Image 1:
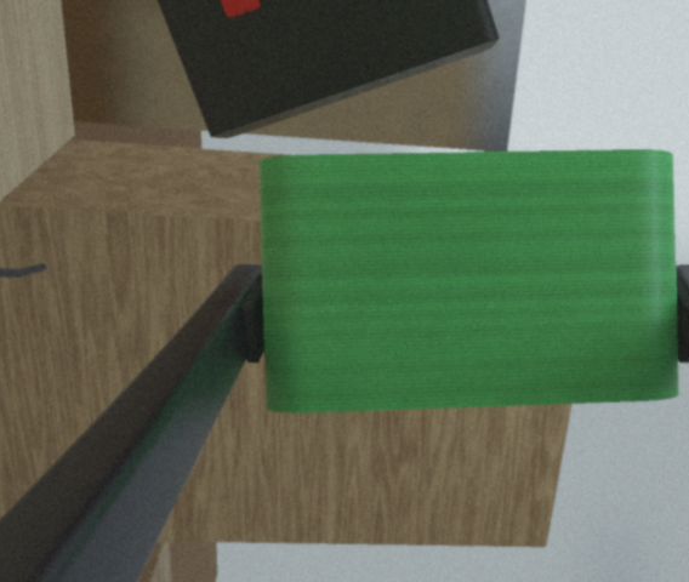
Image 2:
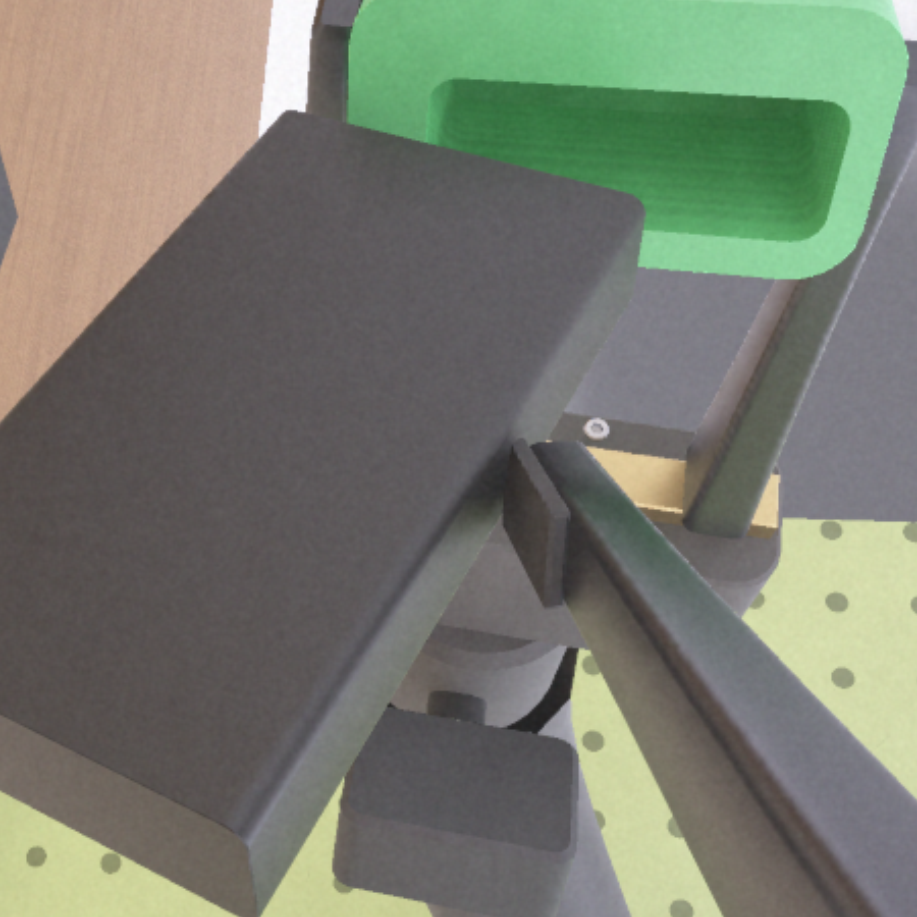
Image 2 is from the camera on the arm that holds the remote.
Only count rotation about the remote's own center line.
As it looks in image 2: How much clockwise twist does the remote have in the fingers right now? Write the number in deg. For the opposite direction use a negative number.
-5
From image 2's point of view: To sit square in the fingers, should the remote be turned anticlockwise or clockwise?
clockwise
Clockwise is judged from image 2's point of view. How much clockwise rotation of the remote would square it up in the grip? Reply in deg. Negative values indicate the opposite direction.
5
